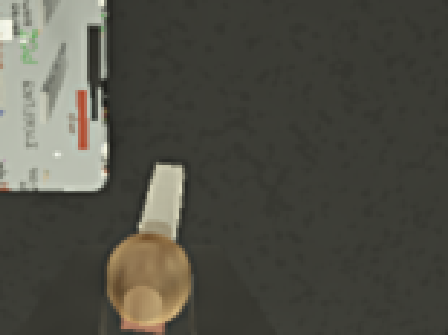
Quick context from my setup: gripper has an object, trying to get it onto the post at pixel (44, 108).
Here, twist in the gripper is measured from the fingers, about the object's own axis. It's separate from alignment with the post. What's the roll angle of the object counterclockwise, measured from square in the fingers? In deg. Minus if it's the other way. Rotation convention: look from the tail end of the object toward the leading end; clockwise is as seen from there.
-4

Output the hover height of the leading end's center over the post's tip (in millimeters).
25.1 mm

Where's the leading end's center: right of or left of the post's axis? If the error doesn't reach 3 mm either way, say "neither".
Right

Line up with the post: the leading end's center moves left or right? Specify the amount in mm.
Left, 29.4 mm

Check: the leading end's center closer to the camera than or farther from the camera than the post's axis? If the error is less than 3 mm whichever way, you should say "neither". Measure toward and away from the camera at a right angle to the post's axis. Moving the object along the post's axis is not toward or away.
Farther

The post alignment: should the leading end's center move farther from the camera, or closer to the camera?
Closer

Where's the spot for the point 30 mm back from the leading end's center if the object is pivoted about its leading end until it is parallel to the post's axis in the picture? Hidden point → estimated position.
[170, 261]

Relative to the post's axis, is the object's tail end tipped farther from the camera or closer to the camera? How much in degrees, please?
Farther, 6°

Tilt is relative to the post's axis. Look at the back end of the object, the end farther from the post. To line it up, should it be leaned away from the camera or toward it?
Toward it

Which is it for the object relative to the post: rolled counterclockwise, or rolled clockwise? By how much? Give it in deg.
Clockwise, 4°

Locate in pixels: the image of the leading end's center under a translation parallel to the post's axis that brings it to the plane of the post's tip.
[165, 146]

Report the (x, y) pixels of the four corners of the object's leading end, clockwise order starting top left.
[156, 162], [184, 166], [179, 216], [151, 213]

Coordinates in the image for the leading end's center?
[167, 190]
